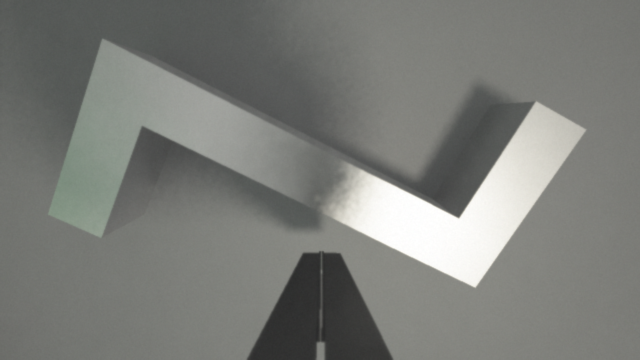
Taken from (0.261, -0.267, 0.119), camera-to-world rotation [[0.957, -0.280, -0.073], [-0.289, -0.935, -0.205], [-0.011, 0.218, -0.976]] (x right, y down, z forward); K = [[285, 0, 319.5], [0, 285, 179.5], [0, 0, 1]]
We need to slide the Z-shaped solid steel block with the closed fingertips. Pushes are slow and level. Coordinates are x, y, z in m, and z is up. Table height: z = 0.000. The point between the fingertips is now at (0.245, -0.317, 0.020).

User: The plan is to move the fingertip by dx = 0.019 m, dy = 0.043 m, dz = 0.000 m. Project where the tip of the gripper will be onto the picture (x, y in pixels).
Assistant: (338, 136)

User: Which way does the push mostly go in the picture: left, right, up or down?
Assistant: up

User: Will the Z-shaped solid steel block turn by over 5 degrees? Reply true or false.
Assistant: true
